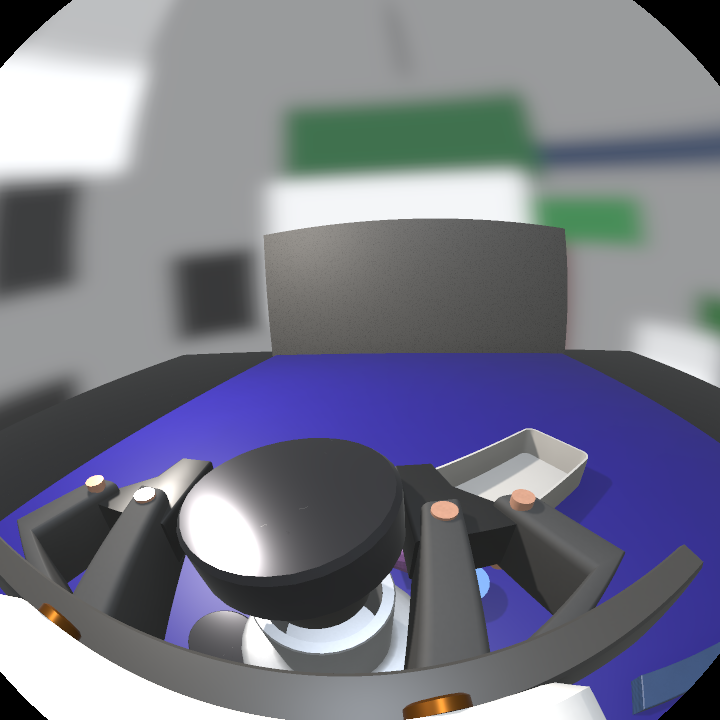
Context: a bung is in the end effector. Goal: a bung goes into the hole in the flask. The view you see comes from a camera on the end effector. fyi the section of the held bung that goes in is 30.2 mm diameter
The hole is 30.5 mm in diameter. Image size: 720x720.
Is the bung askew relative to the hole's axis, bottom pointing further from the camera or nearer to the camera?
nearer
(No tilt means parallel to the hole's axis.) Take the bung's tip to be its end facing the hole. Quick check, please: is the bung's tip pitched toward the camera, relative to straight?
Yes
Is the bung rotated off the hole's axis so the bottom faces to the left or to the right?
right
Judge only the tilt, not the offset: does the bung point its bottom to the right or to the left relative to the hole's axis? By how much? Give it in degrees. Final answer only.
right, 5°
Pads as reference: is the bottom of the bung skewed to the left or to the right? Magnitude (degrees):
right, 8°
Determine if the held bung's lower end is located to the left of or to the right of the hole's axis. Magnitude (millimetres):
left, 0.2 mm
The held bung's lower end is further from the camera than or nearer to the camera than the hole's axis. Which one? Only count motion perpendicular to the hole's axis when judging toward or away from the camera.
nearer
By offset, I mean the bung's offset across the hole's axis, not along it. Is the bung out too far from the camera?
No
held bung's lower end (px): (318, 586)
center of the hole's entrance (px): (321, 590)
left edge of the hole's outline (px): (261, 599)
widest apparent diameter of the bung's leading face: 102 px
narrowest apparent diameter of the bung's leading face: 77 px
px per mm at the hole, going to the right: 4.0
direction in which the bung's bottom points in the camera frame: [0.14, 0.96, 0.23]
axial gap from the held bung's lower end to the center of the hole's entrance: 3.8 mm
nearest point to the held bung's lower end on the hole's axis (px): (319, 582)
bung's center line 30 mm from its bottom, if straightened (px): (298, 496)
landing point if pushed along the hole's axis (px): (320, 593)
